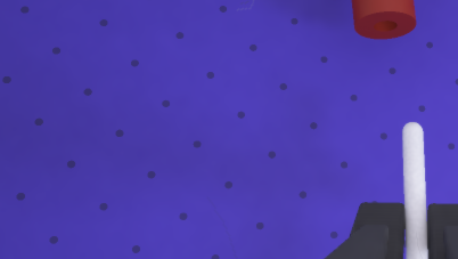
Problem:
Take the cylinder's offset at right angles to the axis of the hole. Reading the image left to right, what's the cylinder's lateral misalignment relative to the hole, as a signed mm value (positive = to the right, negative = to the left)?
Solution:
+3.1 mm
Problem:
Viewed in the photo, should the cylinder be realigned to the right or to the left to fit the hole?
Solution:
Left
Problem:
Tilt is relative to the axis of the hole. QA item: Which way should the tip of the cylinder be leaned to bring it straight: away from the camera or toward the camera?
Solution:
The tip should be leaned 8° toward the camera.
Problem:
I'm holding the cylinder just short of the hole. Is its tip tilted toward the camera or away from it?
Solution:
Away from the camera.
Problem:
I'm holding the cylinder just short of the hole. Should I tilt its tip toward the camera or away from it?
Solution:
Toward the camera.
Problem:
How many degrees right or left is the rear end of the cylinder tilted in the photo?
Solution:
4° left.
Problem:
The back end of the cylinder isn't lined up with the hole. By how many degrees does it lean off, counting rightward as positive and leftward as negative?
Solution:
-4°
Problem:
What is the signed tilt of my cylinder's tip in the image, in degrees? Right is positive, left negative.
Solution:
4°
